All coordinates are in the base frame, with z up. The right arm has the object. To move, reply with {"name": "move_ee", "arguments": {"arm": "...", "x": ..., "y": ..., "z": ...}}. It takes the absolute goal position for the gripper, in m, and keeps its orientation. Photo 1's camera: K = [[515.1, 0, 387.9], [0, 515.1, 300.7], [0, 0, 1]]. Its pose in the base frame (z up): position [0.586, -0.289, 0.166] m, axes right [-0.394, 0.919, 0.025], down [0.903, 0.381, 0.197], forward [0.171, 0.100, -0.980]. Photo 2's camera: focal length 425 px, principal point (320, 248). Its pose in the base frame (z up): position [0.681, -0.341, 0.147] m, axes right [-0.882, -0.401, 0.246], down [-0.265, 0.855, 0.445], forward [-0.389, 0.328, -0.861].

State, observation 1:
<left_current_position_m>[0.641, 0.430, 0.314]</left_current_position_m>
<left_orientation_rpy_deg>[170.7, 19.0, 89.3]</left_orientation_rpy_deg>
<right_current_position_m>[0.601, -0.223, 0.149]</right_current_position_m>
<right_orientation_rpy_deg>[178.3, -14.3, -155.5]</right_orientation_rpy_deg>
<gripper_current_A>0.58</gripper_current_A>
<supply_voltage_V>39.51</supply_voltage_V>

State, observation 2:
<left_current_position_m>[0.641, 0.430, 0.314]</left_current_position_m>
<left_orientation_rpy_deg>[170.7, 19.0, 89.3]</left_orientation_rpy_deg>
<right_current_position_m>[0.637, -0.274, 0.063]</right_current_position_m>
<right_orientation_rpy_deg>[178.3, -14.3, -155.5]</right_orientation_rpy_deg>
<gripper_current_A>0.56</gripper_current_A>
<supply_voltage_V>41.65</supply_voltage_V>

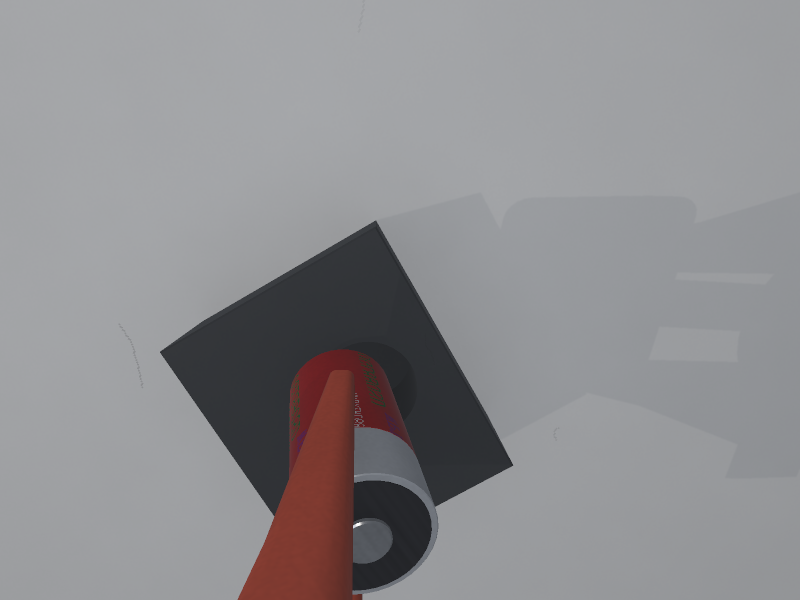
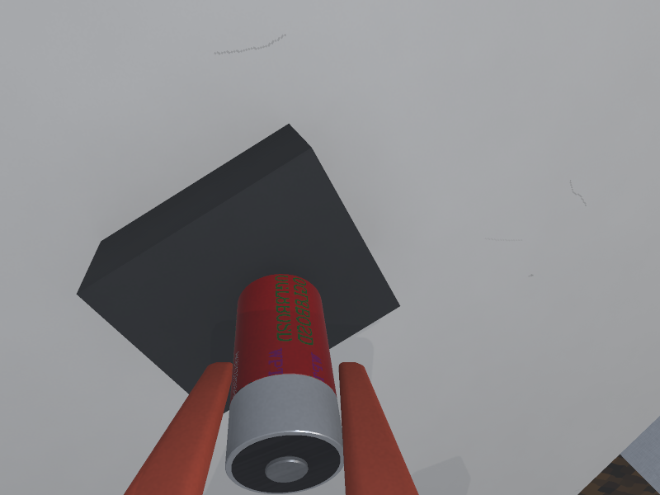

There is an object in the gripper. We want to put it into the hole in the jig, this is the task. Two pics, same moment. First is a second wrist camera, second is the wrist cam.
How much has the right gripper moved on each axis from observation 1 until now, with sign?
[0.036, -0.051, -0.086]

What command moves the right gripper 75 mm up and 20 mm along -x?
{"name": "move_ee", "arguments": {"arm": "right", "x": 0.617, "y": -0.274, "z": 0.138}}
